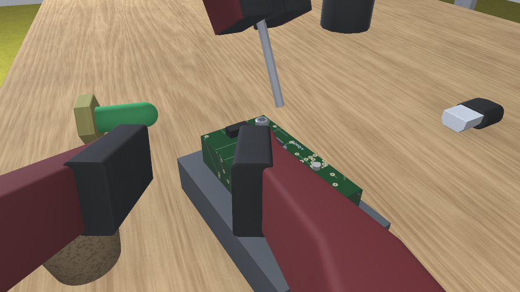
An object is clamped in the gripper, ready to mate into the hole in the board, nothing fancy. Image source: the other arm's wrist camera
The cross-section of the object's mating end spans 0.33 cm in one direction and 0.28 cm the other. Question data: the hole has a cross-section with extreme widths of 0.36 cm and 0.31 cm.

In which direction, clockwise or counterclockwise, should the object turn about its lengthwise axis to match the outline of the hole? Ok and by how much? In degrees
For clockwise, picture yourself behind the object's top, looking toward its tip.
Can't tell exactly from this view: probably between 21° clockwise and 32° counterclockwise. I'd look again from closer, or from another side.

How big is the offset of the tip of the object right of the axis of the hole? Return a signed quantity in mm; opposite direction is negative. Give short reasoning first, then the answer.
Tip at x=280, y=106, hole at x=261, y=119
Gap along the axis ≈ 19.9 mm
Pushed straight in, it lands at x=277, y=149
Its miss has a component of 16.9 px right
Scale that way ≈ 2.3 px/mm
Offset = 16.9 / 2.3 = 7.3 mm
Final answer: 7.3

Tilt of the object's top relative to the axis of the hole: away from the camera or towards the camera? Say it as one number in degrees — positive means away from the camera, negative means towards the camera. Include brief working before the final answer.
If it were straight, the object would be seen about 61° from end-on
It's seen about 78° from end-on
Its top leans 78 - 61 = 17° away from the camera, so its tip points towards the camera
Final answer: 17

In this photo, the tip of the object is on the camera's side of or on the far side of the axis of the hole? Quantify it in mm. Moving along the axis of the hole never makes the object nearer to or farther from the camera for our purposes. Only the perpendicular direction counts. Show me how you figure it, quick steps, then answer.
Tip at x=280, y=106, hole at x=261, y=119
Gap along the axis ≈ 19.9 mm
Pushed straight in, it lands at x=277, y=149
Its miss has a component of 29.2 px towards the camera
Scale that way ≈ 1.27 px/mm
Offset = 29.2 / 1.27 = 23.0 mm
Final answer: 23.0 mm to the camera's side

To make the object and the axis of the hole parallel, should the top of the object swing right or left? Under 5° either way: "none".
right

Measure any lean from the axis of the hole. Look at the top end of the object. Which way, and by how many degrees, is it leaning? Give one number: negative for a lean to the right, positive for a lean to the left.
+15°
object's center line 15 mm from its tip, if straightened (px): x=282, y=68
